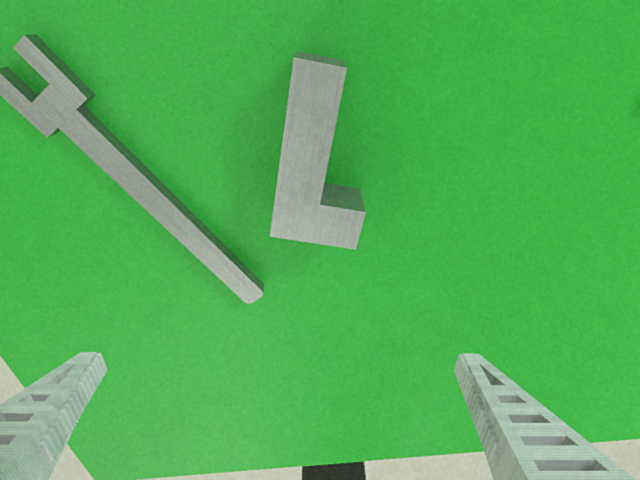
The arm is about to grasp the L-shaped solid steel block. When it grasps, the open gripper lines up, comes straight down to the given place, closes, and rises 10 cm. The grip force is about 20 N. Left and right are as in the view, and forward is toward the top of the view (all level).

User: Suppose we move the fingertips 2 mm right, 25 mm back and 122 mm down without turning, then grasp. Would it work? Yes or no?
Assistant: No

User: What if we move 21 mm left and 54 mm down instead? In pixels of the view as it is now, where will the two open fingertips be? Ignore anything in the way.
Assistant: (115, 258) and (364, 260)

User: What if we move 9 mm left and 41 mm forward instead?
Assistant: (20, 239) and (446, 242)

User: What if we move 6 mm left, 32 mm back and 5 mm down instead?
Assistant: (120, 417) and (419, 418)
